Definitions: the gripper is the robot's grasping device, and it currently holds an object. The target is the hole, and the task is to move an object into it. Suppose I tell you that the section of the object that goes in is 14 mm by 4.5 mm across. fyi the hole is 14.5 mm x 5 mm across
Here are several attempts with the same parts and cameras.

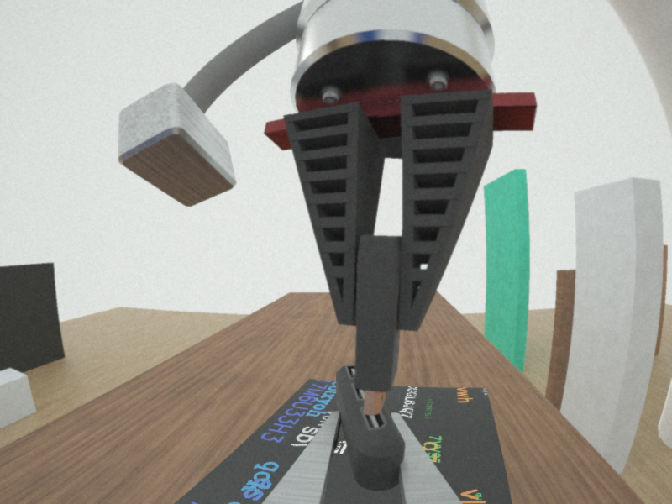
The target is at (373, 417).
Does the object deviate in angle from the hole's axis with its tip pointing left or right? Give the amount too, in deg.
left, 1.0°
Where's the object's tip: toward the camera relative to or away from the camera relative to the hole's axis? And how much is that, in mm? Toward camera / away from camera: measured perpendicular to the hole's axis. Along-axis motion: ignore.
toward, 12.5 mm
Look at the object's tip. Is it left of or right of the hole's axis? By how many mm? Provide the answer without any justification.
right, 0.5 mm
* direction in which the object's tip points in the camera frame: [-0.01, 1.00, 0.06]

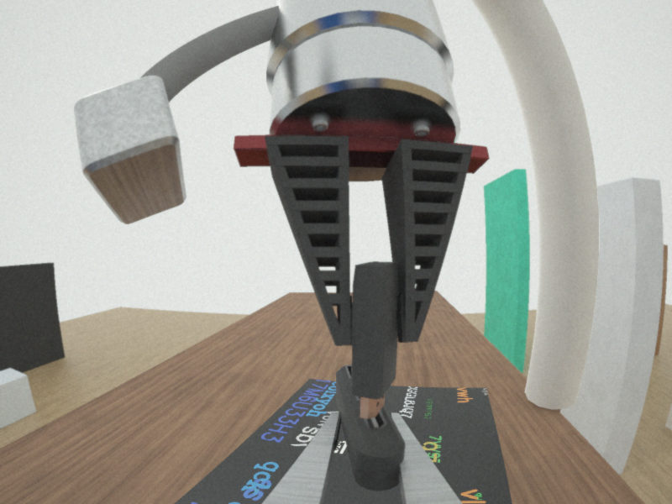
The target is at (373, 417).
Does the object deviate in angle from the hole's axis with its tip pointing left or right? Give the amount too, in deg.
0.0°
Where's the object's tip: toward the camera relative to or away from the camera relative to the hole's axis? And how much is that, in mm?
toward, 0.2 mm
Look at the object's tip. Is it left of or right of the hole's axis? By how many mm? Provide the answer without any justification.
left, 0.1 mm
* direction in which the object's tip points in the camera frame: [0.00, 1.00, 0.04]

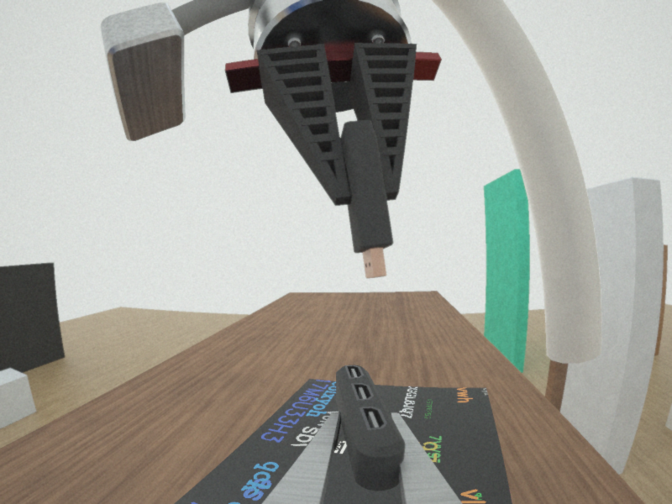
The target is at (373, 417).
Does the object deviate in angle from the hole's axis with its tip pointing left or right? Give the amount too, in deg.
right, 8.2°
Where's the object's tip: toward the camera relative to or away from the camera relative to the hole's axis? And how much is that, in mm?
away, 2.5 mm
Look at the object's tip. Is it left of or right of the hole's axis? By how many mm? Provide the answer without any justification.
left, 0.3 mm
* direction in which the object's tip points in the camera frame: [0.13, 0.99, -0.08]

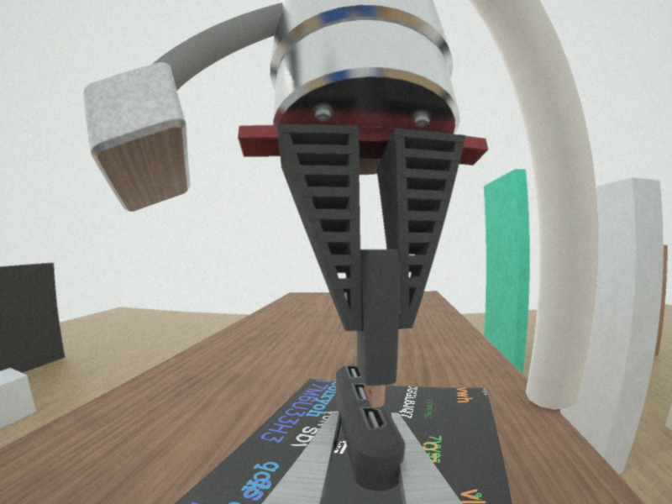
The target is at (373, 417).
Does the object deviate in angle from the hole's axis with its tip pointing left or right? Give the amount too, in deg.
0.0°
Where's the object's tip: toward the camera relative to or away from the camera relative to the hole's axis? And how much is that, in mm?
0.0 mm
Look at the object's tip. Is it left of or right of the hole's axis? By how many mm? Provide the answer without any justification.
0.0 mm
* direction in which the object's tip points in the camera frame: [0.00, 1.00, 0.03]

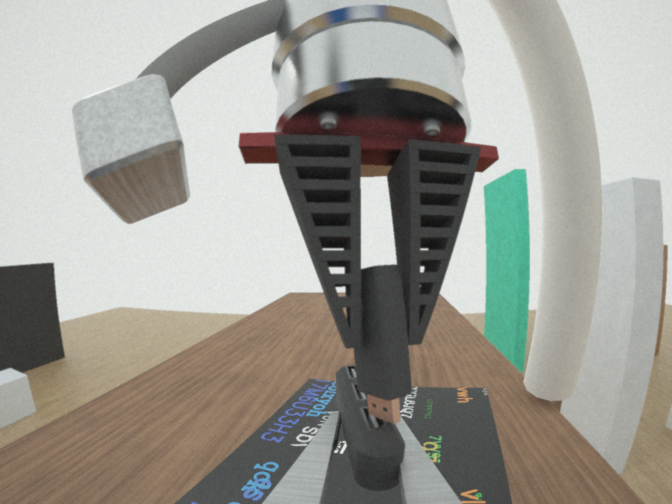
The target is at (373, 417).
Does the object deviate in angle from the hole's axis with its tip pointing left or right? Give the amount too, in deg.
right, 7.2°
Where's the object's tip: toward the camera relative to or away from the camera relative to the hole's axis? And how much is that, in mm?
toward, 3.9 mm
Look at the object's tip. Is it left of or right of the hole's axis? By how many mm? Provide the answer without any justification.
right, 4.2 mm
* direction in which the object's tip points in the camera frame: [0.10, 0.99, -0.14]

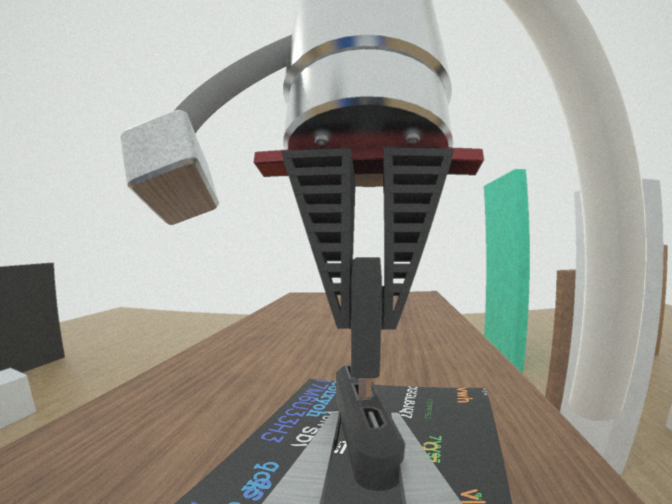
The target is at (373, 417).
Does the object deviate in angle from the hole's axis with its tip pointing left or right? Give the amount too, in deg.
0.0°
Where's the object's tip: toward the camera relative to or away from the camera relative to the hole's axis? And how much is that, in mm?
away, 13.6 mm
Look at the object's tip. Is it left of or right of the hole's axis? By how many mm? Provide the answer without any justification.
left, 3.3 mm
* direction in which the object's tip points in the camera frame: [0.00, 1.00, 0.03]

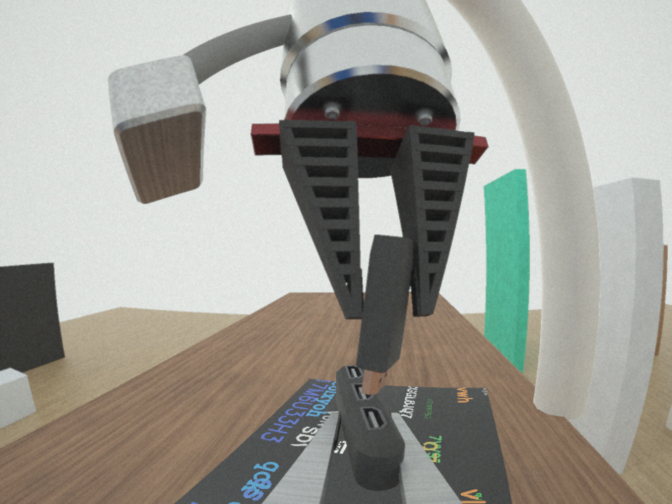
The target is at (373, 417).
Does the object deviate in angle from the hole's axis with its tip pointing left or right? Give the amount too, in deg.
left, 6.3°
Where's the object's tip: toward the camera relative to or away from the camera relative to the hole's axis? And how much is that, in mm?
0.0 mm
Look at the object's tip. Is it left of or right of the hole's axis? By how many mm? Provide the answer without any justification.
0.0 mm
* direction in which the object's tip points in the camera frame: [-0.11, 0.99, 0.01]
